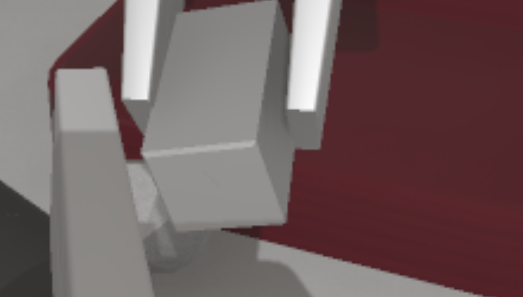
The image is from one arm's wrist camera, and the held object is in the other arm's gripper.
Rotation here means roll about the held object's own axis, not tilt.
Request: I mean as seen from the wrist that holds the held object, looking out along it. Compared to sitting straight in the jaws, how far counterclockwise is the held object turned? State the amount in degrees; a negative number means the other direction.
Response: -14
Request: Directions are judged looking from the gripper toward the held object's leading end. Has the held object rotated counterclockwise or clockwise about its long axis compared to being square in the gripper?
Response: clockwise
